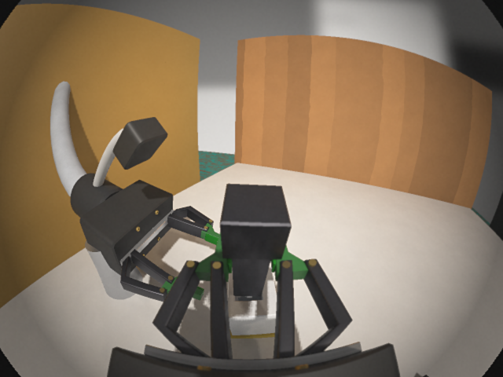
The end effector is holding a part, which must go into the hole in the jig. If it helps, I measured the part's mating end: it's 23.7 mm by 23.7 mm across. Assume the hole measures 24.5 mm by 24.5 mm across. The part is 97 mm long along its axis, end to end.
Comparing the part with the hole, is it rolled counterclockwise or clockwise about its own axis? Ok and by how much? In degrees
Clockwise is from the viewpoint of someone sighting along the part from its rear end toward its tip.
2° clockwise
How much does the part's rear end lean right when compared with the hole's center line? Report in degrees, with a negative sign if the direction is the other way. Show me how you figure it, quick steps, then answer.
Tip at [247, 284]
50 mm back along its center line: [250, 253]
If it were straight, that would be at [243, 243]
The difference has a component of 5.7 px right
At about 1.41 px/mm, that's 5.7 / 1.41 = 4.0 mm
Its rear end leans asin(4.0 / 50) = 5° that way, so its tip points left
Final answer: 5
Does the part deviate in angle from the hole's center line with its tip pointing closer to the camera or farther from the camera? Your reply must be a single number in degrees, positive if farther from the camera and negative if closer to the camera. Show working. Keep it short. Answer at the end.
Tip at [247, 284]
50 mm back along its center line: [250, 253]
If it were straight, that would be at [243, 243]
The difference has a component of 9.7 px closer to the camera
At about 0.92 px/mm, that's 9.7 / 0.92 = 10.5 mm
Its rear end leans asin(10.5 / 50) = 12° that way, so its tip points farther from the camera
Final answer: 12
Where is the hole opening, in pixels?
[248, 289]
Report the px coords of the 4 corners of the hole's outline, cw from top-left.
[235, 280], [260, 279], [262, 299], [234, 300]
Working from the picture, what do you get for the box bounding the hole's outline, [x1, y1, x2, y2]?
[234, 279, 262, 300]
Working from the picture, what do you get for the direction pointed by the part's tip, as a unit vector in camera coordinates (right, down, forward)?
[-0.06, 0.82, 0.57]
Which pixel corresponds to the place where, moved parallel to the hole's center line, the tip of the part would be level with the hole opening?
[248, 290]
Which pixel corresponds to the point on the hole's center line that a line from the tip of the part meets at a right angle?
[247, 283]
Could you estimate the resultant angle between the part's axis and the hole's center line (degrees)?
13
